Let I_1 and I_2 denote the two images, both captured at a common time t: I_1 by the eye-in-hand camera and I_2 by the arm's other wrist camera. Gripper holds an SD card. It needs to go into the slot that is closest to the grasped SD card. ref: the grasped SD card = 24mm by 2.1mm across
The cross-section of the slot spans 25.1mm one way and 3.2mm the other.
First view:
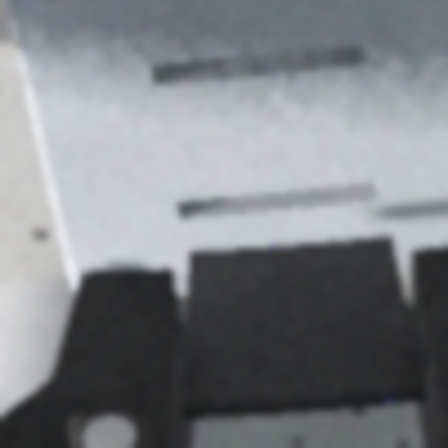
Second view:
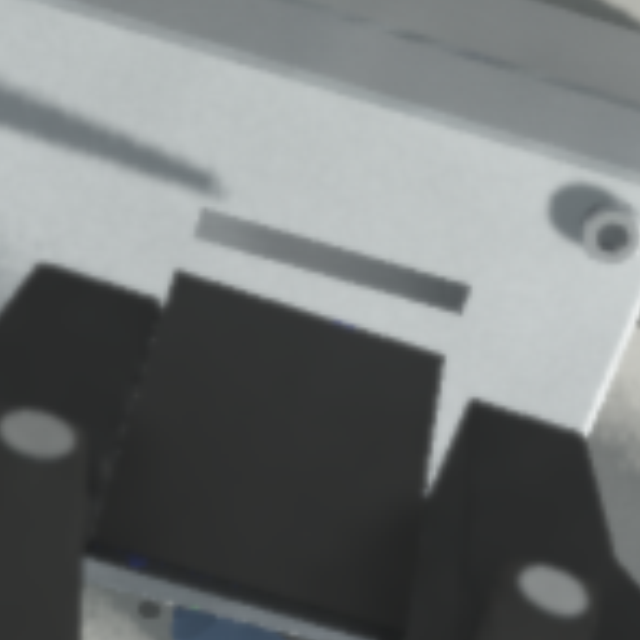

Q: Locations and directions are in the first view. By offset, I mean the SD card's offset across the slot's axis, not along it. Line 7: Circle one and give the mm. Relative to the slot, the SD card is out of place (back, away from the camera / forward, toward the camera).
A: Forward, toward the camera, 0.7 mm

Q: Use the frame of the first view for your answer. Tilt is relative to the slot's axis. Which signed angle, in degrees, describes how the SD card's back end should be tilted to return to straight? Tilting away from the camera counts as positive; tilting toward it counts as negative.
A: +11°

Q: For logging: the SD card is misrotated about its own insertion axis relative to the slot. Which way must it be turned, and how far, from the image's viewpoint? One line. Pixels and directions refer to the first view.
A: counterclockwise 2 degrees

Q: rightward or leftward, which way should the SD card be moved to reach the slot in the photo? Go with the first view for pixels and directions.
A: leftward

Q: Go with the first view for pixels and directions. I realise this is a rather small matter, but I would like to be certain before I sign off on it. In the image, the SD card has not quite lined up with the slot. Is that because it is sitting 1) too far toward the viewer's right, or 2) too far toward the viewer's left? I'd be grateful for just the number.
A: 1
